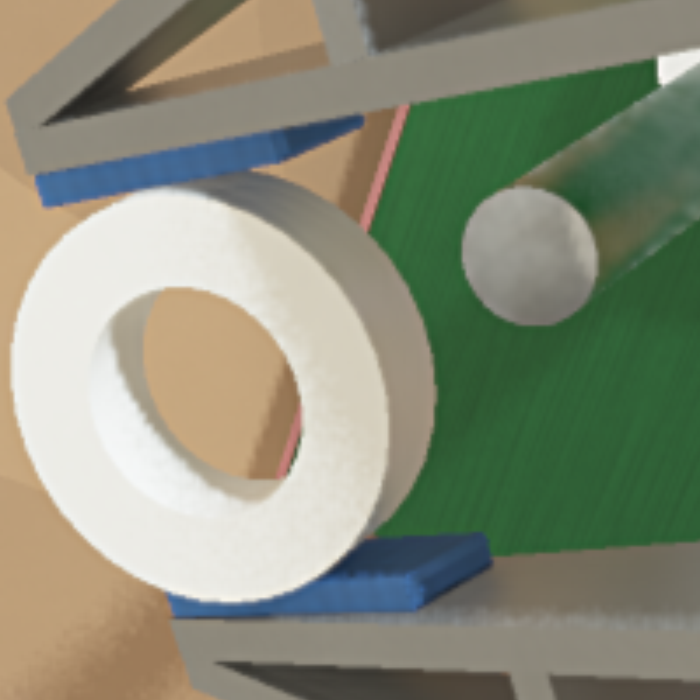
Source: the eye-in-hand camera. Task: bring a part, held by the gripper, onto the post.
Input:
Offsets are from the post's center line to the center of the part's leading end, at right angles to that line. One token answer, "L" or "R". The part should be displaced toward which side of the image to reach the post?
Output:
R
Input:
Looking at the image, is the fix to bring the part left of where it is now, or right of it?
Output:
The fix is to bring it right.
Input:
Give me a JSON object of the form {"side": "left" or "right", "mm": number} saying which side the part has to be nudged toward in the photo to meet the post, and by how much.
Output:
{"side": "right", "mm": 7.6}
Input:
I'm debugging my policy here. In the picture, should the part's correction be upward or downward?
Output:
Upward
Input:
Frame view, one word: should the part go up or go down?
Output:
up
